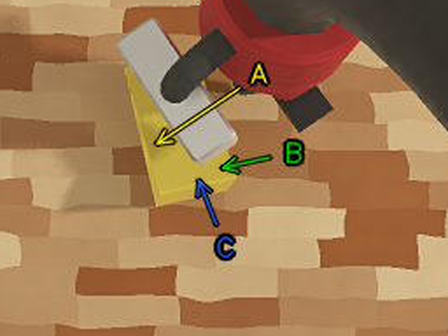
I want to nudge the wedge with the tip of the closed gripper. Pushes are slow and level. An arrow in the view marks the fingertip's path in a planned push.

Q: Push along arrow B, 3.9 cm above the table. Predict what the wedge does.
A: It slides, and turns clockwise by about 10° (seen from above).
